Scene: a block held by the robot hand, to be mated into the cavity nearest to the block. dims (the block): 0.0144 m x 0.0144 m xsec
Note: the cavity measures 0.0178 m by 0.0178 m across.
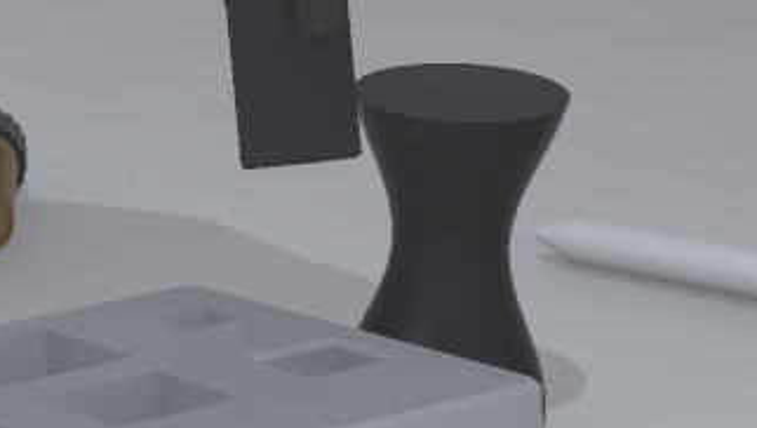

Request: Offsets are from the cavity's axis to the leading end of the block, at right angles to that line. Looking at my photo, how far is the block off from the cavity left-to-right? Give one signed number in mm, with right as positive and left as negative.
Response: -3 mm

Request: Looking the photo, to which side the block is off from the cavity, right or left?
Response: Left

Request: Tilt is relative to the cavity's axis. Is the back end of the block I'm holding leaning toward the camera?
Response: No.

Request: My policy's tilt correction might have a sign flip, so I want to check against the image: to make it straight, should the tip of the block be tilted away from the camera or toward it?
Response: The tip should be tilted away from the camera.

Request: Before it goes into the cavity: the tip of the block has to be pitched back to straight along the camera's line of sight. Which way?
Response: Away from the lens

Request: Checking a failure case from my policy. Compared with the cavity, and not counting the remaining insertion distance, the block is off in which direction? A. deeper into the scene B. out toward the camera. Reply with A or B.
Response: B

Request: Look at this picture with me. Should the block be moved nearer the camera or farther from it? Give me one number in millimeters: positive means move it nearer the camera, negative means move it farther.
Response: -7 mm

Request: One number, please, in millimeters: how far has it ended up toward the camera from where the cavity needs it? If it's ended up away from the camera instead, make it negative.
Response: +7 mm

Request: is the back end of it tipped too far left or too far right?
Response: left

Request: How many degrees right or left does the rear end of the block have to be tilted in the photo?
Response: 3° right.
